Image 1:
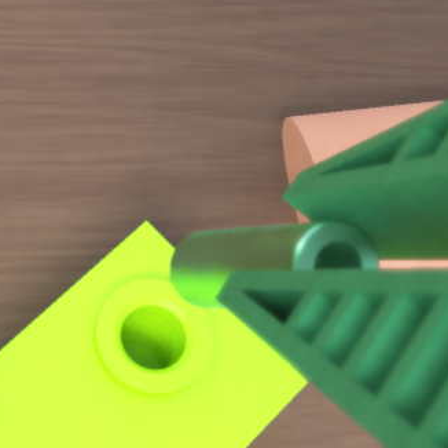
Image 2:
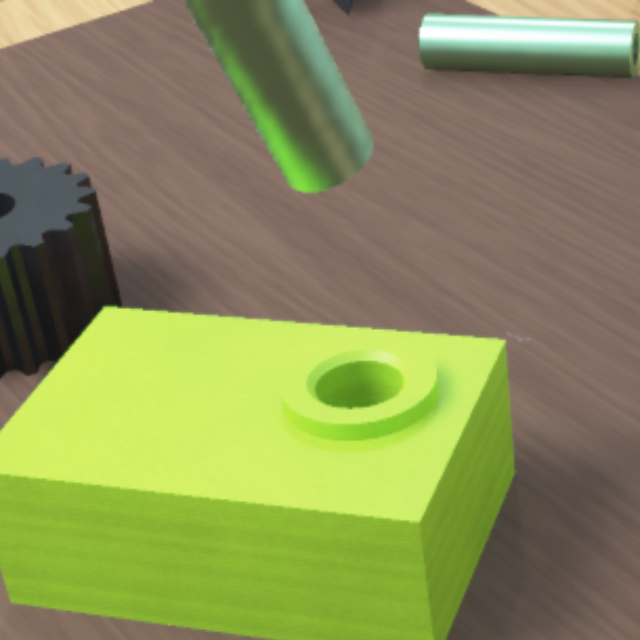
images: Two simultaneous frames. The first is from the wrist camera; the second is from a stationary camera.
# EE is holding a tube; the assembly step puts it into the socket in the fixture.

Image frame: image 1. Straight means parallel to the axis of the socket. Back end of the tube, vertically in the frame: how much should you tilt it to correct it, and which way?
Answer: 20°, up
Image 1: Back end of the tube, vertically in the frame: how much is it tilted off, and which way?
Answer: 20°, down
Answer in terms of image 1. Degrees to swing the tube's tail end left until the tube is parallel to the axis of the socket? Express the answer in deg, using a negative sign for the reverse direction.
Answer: 5
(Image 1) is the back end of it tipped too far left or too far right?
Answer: right
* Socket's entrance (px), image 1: (155, 335)
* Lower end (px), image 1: (205, 269)
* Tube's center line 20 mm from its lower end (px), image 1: (253, 268)
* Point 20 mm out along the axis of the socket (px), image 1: (184, 298)
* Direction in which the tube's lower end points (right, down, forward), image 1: [-0.35, 0.00, 0.94]
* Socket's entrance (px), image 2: (358, 378)
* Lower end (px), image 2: (328, 157)
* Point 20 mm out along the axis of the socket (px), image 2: (341, 251)
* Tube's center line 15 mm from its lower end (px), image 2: (278, 65)
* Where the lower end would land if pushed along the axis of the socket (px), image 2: (358, 378)
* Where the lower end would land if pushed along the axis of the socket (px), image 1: (154, 334)
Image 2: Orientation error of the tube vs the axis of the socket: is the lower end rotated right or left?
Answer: Right
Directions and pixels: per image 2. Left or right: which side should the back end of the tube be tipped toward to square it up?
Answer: Right
